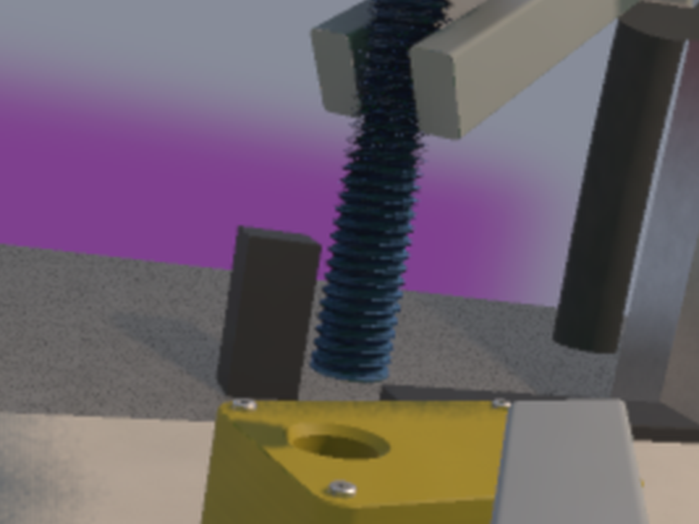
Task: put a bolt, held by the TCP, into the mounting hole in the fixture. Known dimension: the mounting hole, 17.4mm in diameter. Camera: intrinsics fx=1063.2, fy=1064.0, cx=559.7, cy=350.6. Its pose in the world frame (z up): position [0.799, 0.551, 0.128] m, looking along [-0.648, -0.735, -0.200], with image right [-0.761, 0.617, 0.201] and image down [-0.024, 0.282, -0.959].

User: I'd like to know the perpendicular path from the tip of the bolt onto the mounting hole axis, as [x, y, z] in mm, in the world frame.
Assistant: [0.0, 0.0, 0.0]
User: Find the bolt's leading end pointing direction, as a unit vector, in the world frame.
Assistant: [0.00, 0.00, -1.00]
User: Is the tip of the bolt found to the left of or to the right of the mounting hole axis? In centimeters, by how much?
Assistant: 0.00 cm
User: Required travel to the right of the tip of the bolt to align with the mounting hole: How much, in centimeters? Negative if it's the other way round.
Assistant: 0.00
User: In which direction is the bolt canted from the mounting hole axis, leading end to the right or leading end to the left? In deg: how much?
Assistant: 0 deg
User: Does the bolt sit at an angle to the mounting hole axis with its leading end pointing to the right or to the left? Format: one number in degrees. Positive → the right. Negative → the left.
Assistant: 0
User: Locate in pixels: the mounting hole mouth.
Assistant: (337, 440)
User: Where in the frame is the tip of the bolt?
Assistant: (348, 372)
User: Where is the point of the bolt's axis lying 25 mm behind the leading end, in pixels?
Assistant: (369, 247)
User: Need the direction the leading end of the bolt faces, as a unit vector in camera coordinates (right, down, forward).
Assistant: [-0.20, 0.96, 0.20]
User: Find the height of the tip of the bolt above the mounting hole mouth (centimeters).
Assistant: 1.42
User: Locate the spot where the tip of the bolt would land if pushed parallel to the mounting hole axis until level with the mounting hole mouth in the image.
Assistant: (337, 440)
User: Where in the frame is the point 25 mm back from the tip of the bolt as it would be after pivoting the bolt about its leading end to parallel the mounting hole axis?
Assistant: (369, 247)
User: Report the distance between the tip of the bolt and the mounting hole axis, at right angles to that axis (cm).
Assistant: 0.00
